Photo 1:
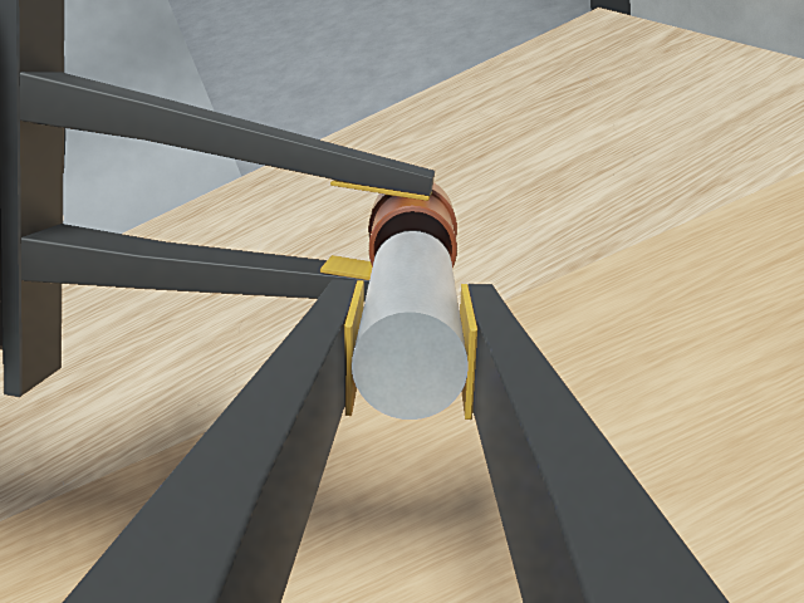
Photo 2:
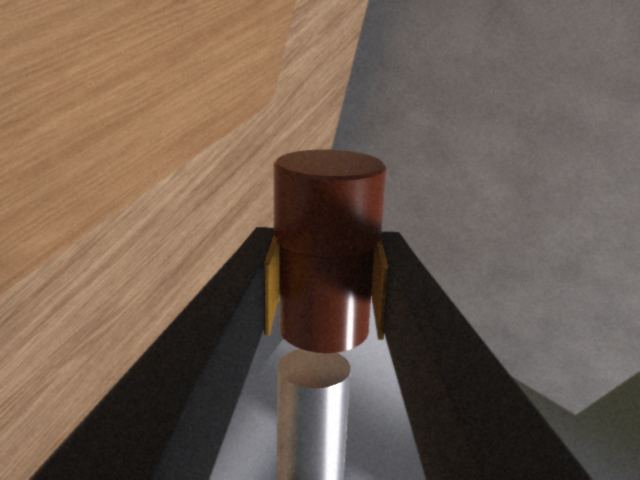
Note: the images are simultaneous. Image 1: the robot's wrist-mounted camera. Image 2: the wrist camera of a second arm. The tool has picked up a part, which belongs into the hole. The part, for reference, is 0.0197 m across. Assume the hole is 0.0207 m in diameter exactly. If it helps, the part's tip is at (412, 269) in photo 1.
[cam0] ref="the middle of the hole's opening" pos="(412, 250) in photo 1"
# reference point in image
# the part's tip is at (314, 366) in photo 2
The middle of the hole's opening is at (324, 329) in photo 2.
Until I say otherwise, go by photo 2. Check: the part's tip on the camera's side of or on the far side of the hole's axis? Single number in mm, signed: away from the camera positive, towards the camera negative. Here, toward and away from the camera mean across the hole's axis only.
0.3
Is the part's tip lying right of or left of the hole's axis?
left
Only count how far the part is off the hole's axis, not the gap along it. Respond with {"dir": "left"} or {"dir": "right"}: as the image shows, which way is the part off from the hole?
{"dir": "left"}
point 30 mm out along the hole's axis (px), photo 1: (413, 281)
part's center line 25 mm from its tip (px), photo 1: (411, 300)
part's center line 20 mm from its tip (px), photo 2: (312, 427)
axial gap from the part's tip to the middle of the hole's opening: 11.7 mm
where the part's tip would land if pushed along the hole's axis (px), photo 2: (315, 328)
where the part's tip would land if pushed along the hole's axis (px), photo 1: (412, 258)
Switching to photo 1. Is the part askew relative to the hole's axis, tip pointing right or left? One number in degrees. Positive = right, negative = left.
1
